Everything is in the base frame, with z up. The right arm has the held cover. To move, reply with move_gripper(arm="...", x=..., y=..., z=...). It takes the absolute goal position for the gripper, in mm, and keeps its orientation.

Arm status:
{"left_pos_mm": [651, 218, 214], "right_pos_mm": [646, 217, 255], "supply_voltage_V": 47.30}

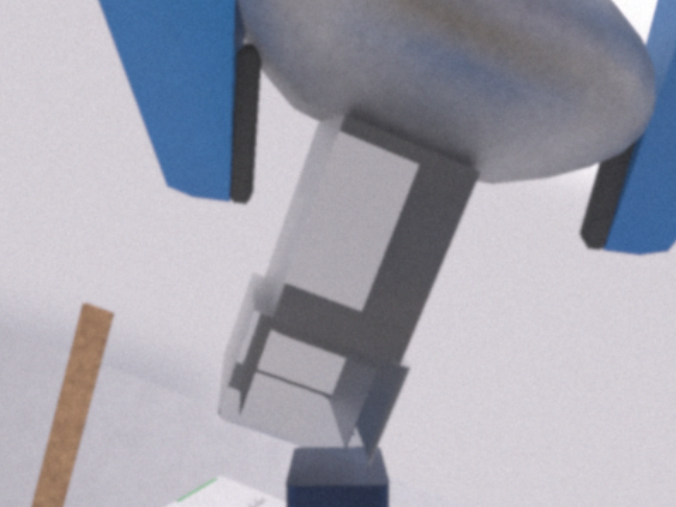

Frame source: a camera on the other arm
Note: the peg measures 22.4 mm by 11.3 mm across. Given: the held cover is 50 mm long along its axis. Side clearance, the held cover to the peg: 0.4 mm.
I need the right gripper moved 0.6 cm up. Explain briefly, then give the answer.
Now at [646, 217, 255]
Move by [0, 0, 6]
x: 646 + 0 = 646
y: 217 + 0 = 217
z: 255 + 6 = 261
=> move_gripper(arm="right", x=646, y=217, z=261)
